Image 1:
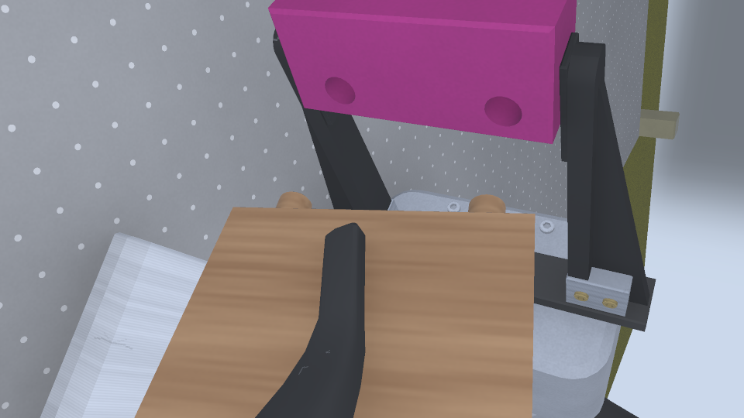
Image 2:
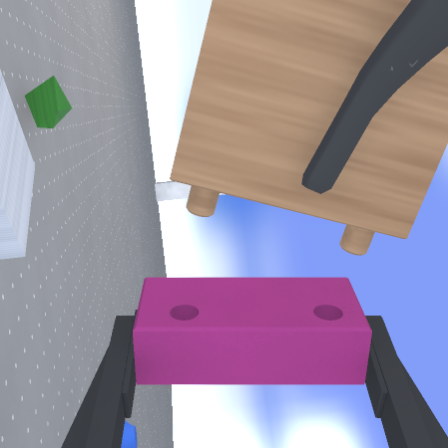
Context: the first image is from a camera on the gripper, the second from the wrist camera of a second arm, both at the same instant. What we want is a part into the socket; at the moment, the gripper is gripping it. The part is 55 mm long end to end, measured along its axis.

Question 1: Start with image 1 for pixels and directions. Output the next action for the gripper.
Tilt the part's back end 11° left and 9° farther from the camera, pivoting on its leading end. Move the part 5.2 mm left and 1.8 mm closer to the camera. Then guide it straight in.

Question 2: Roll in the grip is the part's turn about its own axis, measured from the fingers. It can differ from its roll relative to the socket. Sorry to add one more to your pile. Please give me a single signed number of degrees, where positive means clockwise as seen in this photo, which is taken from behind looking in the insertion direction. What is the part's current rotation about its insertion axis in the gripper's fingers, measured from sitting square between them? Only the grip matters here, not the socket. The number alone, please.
17
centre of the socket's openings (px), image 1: (416, 100)
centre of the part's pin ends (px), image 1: (388, 202)
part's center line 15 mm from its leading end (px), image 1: (373, 266)
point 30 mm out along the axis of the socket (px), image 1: (353, 206)
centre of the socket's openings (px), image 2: (256, 312)
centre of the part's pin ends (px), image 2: (276, 231)
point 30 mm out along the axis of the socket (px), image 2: (260, 202)
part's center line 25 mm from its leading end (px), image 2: (311, 126)
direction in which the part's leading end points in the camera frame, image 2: [-0.25, 0.89, 0.38]
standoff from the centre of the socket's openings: 24.5 mm
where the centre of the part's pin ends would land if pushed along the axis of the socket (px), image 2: (271, 321)
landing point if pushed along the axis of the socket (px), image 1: (435, 118)

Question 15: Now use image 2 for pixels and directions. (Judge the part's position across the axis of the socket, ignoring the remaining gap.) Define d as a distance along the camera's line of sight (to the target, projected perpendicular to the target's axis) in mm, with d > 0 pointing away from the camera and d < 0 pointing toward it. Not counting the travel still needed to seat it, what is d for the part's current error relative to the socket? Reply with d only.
-3.7

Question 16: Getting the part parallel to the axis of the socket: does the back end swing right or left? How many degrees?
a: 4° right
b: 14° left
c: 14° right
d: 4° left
b

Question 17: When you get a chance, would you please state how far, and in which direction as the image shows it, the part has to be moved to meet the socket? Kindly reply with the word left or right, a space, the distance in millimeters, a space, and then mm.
left 4.0 mm

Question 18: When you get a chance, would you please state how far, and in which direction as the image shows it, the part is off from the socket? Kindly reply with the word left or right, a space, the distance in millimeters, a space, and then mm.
right 4.0 mm
